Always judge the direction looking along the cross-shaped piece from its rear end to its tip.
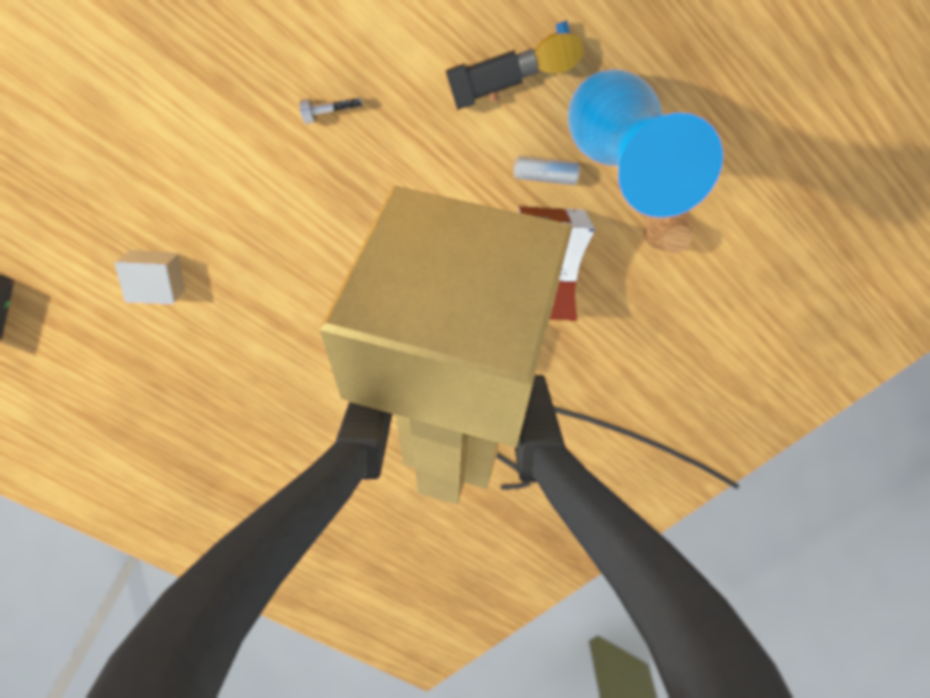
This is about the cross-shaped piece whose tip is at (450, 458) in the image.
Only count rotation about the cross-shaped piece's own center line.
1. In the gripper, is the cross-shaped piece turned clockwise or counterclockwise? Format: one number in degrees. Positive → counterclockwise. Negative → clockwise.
-16
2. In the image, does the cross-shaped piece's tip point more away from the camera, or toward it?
away
